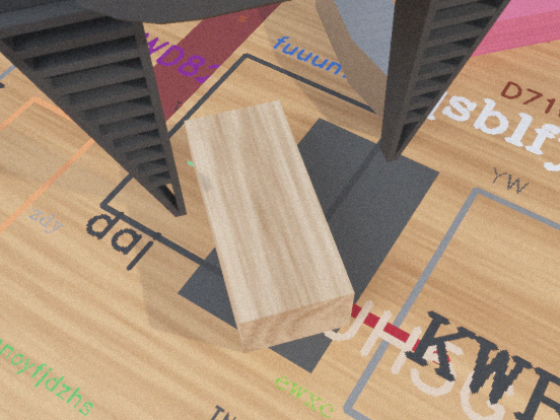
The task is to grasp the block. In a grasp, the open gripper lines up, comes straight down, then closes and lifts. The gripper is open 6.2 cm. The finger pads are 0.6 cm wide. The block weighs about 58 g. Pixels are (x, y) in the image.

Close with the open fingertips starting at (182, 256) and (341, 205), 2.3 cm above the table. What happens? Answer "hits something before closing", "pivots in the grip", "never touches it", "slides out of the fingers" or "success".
success
